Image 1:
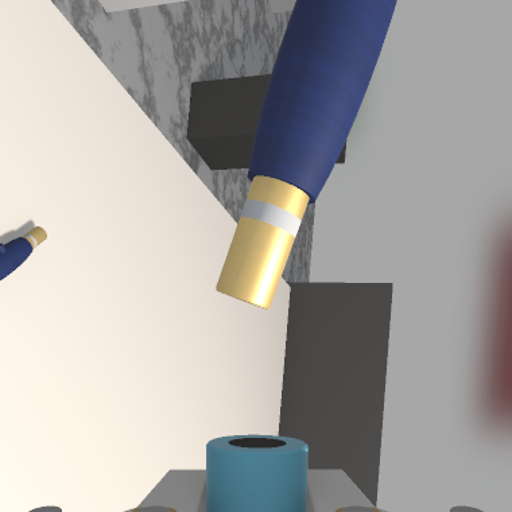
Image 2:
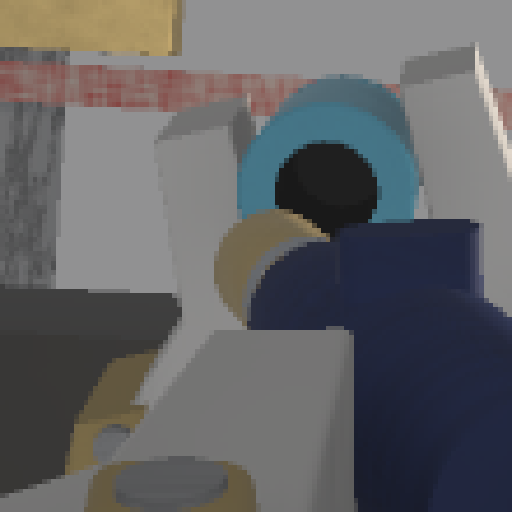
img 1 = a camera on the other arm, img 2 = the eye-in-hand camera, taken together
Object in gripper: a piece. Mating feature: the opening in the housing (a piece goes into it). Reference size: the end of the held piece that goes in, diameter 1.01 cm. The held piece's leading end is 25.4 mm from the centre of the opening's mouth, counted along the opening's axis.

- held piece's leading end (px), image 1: (242, 300)
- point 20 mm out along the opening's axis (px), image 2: (307, 233)
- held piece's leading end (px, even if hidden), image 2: (270, 266)
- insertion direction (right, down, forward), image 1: [-0.02, 1.00, 0.08]
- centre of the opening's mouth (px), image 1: (257, 442)
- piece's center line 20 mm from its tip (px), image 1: (281, 188)
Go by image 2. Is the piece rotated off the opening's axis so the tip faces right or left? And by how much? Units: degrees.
left, 19°
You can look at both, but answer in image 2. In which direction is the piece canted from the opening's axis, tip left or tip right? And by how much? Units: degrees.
left, 19°
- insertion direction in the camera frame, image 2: [0.01, -0.10, 0.99]
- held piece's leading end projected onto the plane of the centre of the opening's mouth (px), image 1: (240, 443)
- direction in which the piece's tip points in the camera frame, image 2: [-0.32, -0.08, 0.94]
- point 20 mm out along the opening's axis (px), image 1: (258, 331)
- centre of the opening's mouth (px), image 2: (326, 192)
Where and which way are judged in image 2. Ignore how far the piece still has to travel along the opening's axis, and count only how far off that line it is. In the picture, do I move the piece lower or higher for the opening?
Move it higher in the picture.
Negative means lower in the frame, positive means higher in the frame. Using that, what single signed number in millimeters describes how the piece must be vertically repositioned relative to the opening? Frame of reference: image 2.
+1.8 mm
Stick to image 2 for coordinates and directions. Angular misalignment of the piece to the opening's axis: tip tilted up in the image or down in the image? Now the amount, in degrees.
down, 1°
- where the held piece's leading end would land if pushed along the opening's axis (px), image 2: (299, 209)
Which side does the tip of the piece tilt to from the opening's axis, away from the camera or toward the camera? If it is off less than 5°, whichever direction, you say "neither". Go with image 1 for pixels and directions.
neither
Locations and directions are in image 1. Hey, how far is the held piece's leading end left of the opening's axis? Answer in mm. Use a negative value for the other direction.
3.1
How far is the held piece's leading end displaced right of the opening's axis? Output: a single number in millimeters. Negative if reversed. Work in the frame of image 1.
-3.1
